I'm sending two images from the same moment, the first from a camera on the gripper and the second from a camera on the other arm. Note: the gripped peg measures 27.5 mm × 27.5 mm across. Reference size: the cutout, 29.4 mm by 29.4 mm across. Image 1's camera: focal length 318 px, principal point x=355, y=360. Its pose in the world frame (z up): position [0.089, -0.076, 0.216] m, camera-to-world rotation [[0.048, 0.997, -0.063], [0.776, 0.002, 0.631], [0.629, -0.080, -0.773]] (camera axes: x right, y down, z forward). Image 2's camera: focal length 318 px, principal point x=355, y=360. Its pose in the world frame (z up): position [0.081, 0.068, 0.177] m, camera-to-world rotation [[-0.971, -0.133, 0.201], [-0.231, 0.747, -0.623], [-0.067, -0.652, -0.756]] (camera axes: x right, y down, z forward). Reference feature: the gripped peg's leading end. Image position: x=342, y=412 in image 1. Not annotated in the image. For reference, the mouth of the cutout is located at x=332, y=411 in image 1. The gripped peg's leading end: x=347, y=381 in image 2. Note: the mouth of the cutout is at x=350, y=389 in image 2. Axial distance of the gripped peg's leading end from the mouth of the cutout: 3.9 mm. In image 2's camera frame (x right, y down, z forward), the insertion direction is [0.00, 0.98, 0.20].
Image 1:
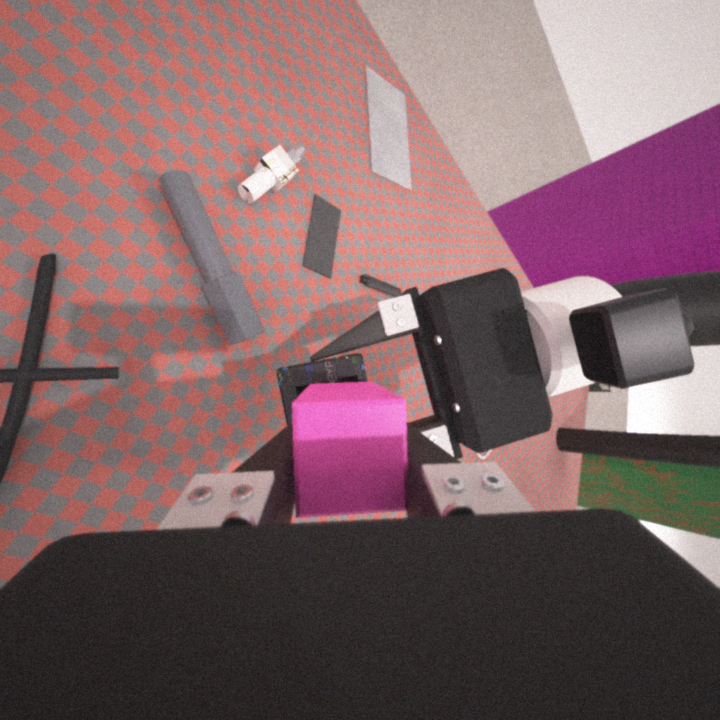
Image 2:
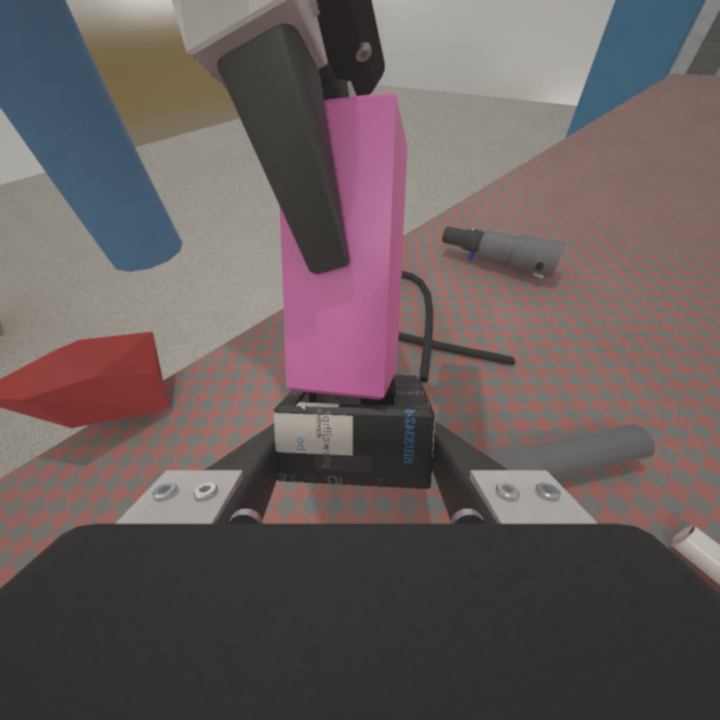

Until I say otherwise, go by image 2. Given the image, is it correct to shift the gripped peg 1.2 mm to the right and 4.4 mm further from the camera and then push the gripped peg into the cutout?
No. Swing the gripped peg's rear end 3° further from the camera, pivoting on its tip. Roll it 9° anticlockwise, as seen from its rear end. Then make that move, and push it straight in.
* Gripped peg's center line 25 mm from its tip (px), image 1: x=344, y=423
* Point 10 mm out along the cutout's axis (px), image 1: x=331, y=415
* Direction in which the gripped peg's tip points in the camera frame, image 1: [-0.07, 0.00, 1.00]
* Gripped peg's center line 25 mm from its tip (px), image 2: x=347, y=299
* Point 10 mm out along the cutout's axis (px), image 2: x=350, y=359
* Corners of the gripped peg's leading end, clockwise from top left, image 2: x=292, y=390, x=322, y=367, x=392, y=373, x=379, y=399
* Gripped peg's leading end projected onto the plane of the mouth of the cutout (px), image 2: x=347, y=393
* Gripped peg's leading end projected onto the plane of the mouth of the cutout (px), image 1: x=342, y=411
